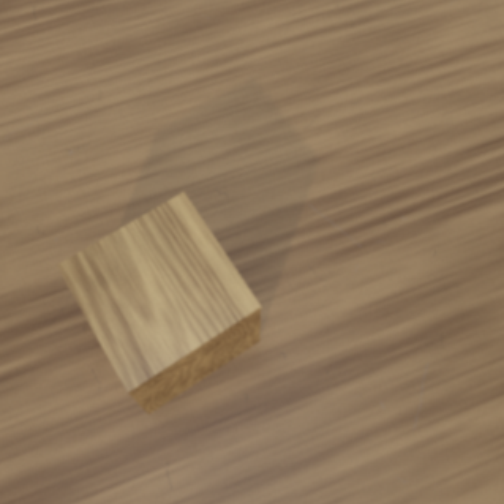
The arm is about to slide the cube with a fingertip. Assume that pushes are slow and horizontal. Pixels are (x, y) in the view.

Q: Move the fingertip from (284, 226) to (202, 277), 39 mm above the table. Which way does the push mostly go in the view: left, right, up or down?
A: left

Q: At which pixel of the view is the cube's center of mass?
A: (165, 306)

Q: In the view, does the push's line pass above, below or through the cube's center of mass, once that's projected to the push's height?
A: Through it

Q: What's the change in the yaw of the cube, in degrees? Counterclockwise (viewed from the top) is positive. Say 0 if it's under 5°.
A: 0
